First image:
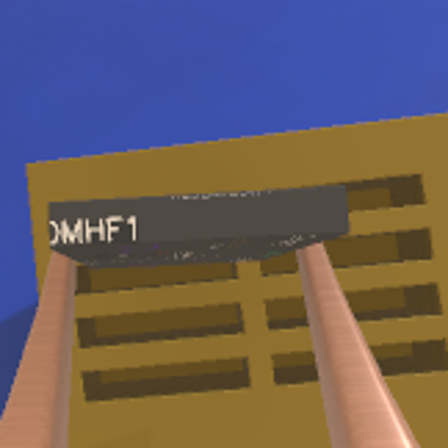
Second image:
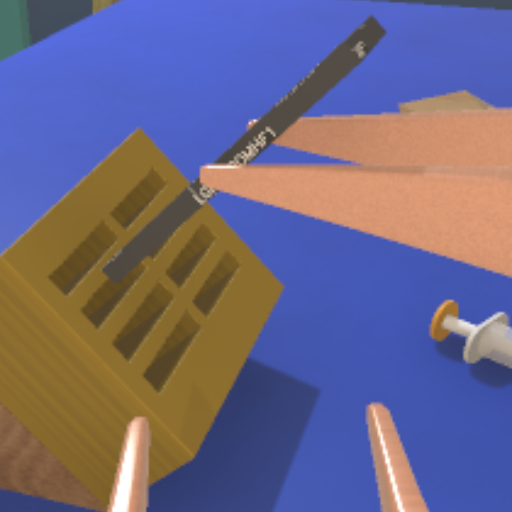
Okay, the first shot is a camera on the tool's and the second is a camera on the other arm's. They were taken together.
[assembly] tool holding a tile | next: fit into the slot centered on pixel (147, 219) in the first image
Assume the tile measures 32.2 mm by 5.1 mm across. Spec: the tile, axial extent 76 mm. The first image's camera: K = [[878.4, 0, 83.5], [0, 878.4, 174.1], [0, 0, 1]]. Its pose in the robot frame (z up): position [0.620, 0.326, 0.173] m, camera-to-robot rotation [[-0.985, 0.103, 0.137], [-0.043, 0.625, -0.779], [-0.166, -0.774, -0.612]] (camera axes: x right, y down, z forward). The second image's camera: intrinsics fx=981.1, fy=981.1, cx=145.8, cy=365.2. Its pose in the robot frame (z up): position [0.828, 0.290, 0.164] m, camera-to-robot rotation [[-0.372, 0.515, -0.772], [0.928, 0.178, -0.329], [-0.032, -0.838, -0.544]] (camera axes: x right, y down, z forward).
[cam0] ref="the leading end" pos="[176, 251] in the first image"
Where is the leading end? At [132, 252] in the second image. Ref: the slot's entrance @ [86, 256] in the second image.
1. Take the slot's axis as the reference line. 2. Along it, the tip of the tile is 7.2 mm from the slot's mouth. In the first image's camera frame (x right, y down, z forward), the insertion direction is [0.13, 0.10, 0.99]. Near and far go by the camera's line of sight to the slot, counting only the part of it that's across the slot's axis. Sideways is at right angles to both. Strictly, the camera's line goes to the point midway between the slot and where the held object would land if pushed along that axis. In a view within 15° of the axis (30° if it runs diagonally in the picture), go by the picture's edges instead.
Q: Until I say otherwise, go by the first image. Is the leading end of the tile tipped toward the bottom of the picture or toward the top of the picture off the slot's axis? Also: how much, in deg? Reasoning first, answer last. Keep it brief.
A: Leading end at [176, 251]
50 mm back along its center line: [186, 233]
If it were straight, that would be at [165, 246]
The difference has a component of 12.2 px toward the top of the picture
At about 7.33 px/mm, that's 12.2 / 7.33 = 1.7 mm
Its rear end leans asin(1.7 / 50) = 2° that way, so its leading end points toward the bottom of the picture
=> 2° down
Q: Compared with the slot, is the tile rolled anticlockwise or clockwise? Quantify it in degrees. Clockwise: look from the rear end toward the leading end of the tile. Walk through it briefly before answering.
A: Across its leading end, its midline runs from [92, 256] to [260, 247]
Matched to the slot, that would run from [93, 260] to [259, 243]
So it's rolled about 3° clockwise
=> 3° clockwise
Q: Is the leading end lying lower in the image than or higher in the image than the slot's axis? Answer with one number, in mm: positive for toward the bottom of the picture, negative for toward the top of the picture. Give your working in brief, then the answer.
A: Leading end at [176, 251], slot at [147, 219]
Gap along the axis ≈ 7.2 mm
Pushed straight in, it lands at [177, 252]
Its miss has a component of 32.8 px toward the bottom of the picture
Scale that way ≈ 4.96 px/mm
Offset = 32.8 / 4.96 = 6.6 mm
=> 6.6
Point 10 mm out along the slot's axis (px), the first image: [143, 216]
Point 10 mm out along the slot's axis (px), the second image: [111, 234]
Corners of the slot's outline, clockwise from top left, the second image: [103, 220], [119, 237], [67, 296], [49, 277]
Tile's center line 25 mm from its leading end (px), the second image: [200, 190]
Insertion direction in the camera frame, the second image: [-0.64, 0.47, 0.60]
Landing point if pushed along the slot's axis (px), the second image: [114, 268]
